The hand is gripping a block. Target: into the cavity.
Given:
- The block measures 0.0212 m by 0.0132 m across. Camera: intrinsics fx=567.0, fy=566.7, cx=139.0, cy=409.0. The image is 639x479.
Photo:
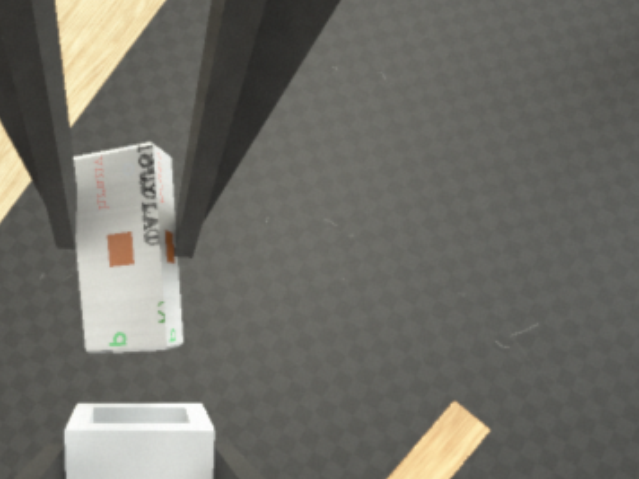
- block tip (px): (135, 349)
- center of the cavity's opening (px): (139, 415)
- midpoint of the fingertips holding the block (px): (126, 239)
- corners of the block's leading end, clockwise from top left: (90, 353), (109, 349), (179, 345), (165, 349)
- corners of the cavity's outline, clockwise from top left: (93, 407), (185, 407), (190, 423), (88, 423)
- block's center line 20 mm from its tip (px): (129, 268)
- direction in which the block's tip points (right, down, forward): [0.08, 0.98, 0.16]
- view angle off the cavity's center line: 75.7°
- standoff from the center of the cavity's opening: 14.4 mm
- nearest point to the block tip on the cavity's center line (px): (139, 355)
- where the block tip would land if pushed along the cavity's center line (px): (135, 405)

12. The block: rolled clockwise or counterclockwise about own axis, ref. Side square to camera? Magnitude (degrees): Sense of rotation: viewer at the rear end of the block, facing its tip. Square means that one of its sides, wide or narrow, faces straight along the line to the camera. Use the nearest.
21.6° clockwise

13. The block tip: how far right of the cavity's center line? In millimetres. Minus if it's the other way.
-1.0

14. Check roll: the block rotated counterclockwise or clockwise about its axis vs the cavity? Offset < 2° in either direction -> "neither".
clockwise

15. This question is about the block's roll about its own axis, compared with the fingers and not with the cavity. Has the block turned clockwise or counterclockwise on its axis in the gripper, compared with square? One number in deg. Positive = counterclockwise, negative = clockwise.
-21.4

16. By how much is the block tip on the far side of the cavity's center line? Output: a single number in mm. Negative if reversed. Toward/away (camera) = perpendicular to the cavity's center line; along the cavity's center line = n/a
10.2

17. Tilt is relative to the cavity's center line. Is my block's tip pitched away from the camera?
No.

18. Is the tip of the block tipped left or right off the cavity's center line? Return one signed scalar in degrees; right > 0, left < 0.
4.4

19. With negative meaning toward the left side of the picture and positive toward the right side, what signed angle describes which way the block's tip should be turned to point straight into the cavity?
-4.4°
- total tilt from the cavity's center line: 6.1°
